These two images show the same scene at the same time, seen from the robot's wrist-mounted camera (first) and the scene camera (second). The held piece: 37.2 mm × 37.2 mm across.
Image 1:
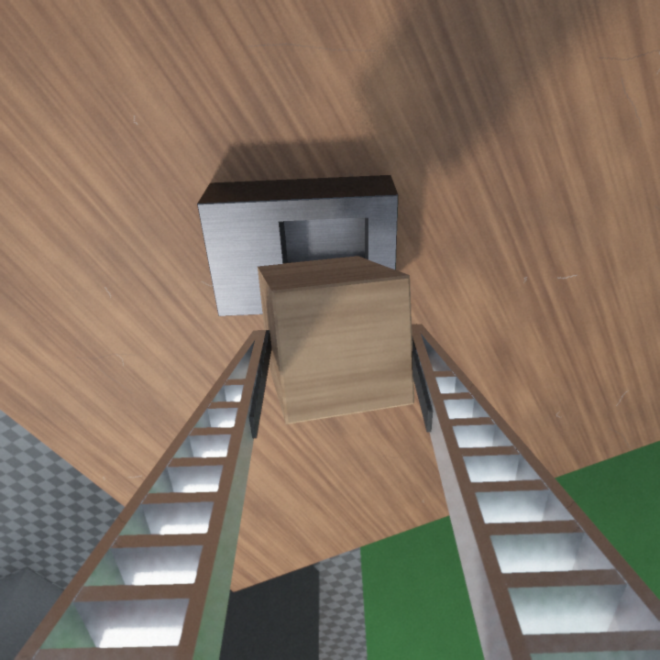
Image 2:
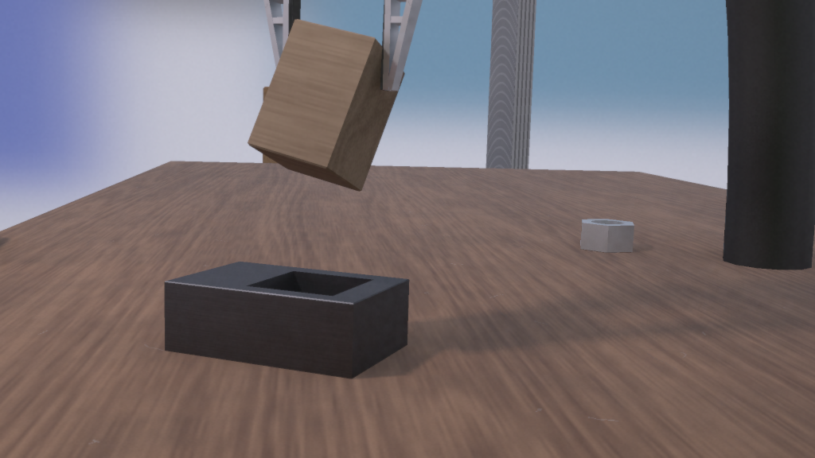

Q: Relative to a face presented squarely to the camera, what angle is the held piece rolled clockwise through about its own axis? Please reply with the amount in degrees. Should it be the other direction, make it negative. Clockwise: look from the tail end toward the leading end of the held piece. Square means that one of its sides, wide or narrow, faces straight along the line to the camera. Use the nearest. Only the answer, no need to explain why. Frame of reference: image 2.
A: 28.7
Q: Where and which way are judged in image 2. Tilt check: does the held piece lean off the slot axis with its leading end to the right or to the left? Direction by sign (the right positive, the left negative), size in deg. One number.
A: -19.5
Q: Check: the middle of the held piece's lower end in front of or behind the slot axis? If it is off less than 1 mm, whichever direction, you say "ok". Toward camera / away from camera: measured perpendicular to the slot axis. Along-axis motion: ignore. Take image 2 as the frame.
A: behind
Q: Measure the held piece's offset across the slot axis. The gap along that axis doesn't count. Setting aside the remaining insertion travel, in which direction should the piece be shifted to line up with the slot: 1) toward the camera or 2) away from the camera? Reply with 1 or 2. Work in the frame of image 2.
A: 1
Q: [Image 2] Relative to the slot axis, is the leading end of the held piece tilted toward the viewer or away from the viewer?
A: toward
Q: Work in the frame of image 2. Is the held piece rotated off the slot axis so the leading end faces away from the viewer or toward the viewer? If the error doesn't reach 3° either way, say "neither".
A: toward
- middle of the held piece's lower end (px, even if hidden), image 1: (312, 310)
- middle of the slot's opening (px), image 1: (325, 260)
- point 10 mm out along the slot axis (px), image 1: (325, 270)
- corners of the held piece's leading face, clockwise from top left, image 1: (259, 267), (355, 257), (361, 350), (269, 362)
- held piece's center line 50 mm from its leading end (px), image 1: (343, 345)
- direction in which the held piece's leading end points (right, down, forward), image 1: [-0.20, -0.23, 0.95]
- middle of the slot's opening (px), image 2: (311, 282)
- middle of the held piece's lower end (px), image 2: (305, 169)
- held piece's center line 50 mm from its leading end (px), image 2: (347, 57)
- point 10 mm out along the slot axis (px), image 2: (312, 258)
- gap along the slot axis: 46.9 mm
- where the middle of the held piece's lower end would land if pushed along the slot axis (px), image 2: (303, 280)
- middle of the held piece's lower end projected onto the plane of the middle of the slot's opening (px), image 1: (314, 256)
